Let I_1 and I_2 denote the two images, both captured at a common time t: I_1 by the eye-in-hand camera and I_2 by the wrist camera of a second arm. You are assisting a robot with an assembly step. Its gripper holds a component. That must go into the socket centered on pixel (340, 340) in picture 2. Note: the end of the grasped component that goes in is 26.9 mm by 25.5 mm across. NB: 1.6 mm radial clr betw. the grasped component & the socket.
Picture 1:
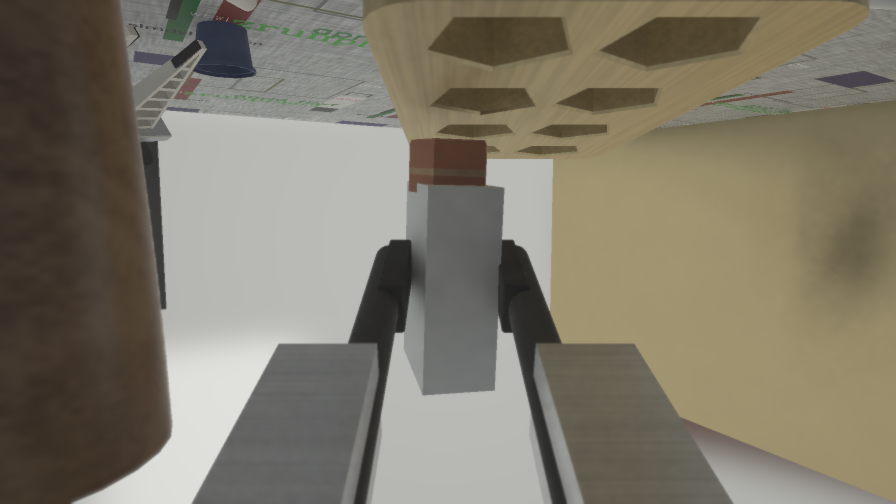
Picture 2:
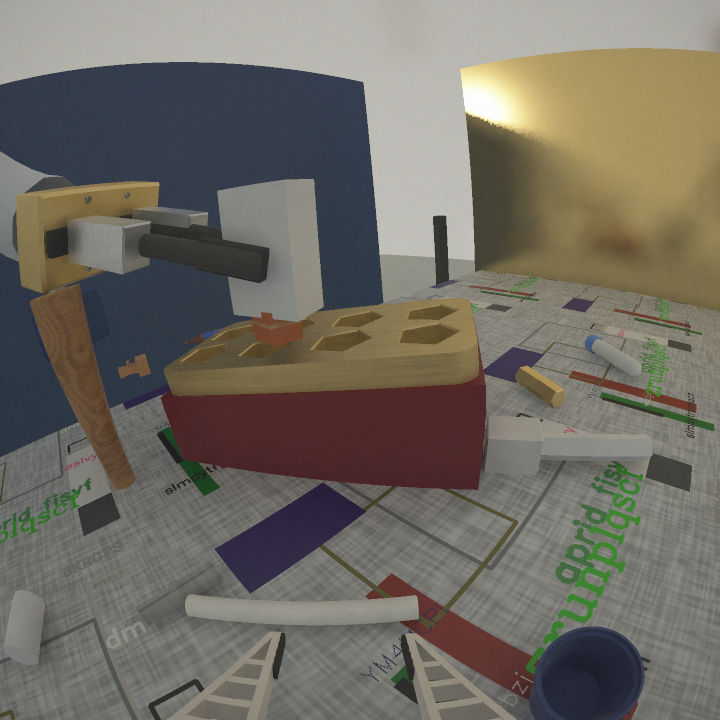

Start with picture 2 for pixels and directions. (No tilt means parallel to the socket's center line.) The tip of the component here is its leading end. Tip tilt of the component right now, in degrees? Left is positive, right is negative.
+6°

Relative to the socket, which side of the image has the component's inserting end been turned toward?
Left

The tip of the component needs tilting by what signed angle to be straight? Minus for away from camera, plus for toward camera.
+5°

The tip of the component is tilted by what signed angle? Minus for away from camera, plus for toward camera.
-5°

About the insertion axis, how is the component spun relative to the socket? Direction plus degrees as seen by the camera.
CW 13°

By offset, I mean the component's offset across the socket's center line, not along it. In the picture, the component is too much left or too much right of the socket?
Too much left
